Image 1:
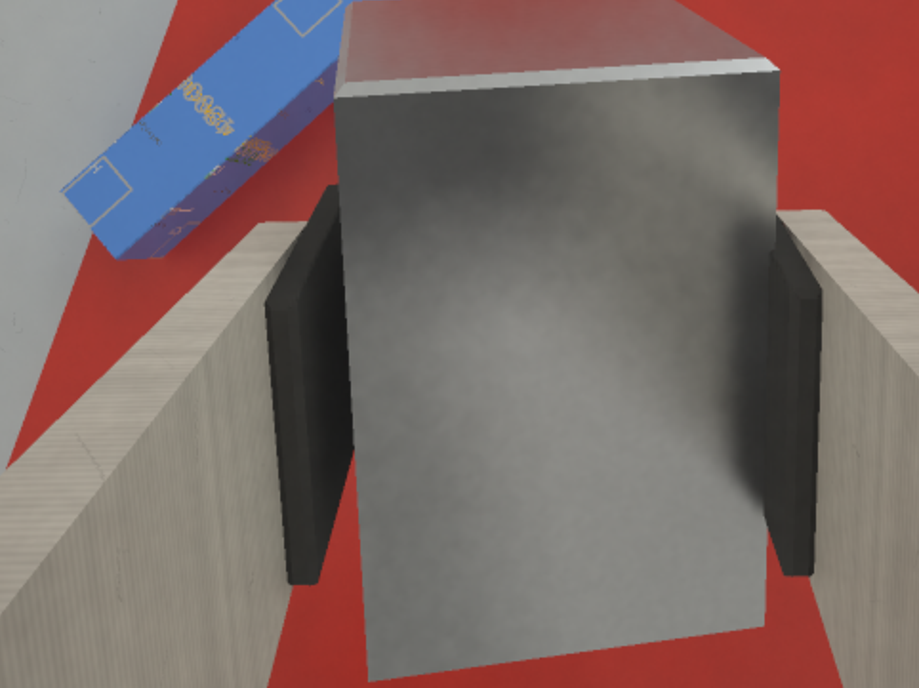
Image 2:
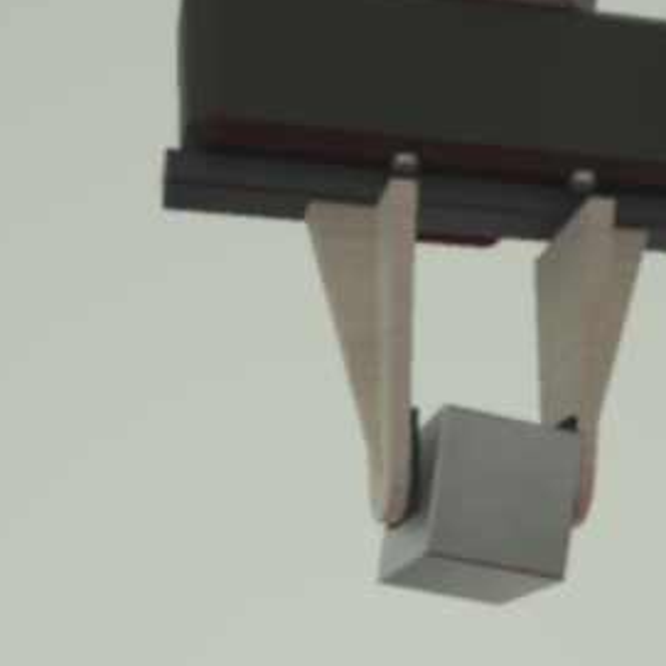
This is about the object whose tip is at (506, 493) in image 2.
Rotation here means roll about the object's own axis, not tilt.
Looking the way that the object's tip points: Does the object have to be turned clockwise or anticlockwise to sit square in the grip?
Clockwise
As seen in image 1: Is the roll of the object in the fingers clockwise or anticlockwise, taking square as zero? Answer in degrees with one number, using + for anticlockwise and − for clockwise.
9
